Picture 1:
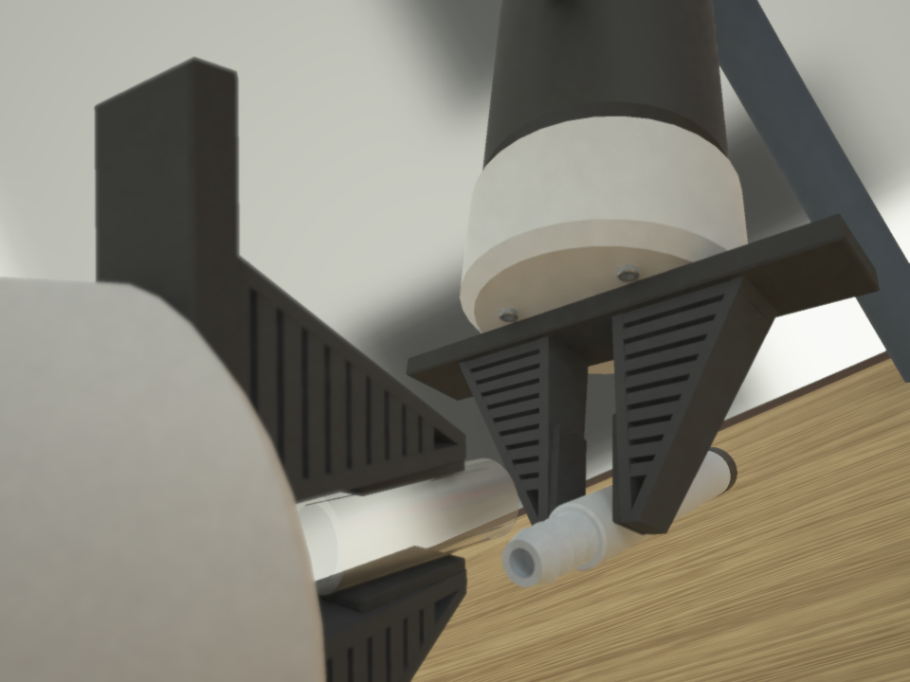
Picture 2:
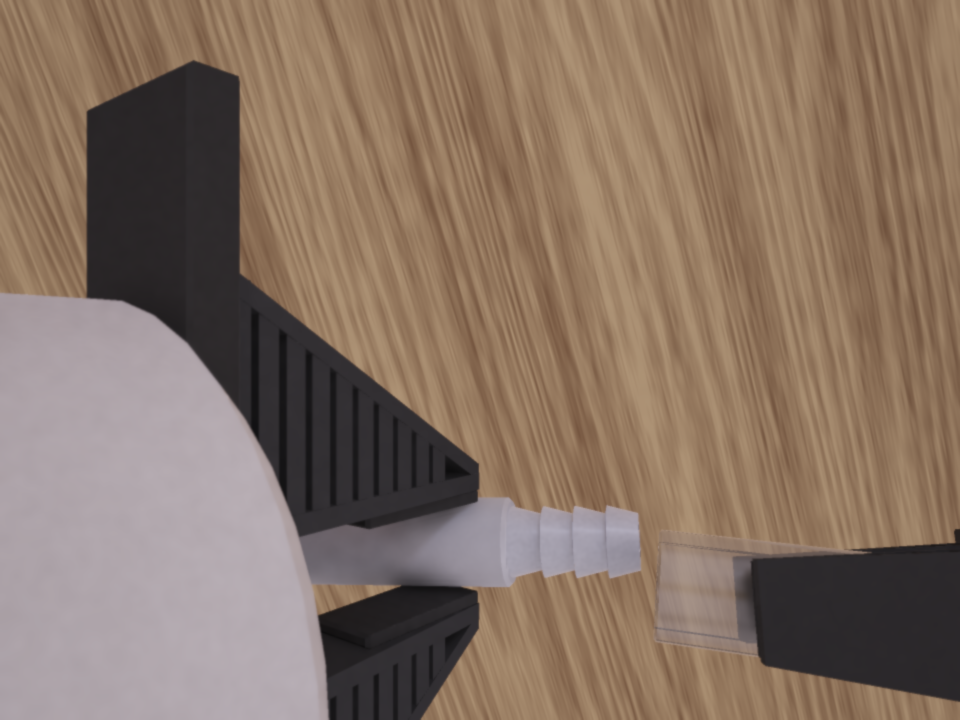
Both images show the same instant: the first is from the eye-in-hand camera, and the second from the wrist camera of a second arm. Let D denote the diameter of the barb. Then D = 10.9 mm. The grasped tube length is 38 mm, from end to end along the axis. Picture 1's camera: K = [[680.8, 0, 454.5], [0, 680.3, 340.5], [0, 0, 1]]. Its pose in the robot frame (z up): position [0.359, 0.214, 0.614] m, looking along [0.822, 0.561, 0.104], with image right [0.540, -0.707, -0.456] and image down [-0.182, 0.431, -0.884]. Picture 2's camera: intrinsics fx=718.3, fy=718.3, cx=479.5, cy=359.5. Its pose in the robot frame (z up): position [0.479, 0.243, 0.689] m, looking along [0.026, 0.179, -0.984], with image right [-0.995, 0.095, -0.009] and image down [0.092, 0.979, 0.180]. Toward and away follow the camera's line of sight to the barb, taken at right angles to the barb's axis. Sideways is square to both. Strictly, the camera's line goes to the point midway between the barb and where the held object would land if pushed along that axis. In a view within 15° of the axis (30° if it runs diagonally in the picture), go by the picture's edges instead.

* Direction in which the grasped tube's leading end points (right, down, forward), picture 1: [0.70, -0.01, 0.71]
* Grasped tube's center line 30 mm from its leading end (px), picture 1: [357, 531]
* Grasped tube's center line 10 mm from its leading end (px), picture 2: [734, 594]
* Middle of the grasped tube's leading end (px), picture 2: [656, 584]

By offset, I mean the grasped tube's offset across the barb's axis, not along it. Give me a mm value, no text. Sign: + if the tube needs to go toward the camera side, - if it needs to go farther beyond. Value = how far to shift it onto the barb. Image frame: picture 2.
-11.3

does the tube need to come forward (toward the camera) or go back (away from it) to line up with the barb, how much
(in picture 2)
back, 11.3 mm
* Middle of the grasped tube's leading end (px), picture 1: [488, 498]
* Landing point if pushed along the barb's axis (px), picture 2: [640, 584]
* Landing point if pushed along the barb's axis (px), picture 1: [495, 495]
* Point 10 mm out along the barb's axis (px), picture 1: [489, 578]
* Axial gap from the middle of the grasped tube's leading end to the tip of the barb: 2.1 mm

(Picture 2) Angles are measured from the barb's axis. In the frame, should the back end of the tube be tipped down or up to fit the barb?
up

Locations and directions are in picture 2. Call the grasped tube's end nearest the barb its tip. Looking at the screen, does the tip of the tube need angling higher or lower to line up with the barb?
Lower
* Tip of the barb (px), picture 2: [639, 541]
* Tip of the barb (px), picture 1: [521, 563]
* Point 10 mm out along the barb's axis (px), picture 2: [707, 541]
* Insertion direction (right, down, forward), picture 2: [-0.97, 0.06, 0.22]

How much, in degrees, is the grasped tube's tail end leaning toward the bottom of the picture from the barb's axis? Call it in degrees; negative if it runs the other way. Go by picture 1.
-3

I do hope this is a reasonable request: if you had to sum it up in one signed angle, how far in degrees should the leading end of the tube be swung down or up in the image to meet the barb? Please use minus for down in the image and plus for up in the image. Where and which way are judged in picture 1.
+3°
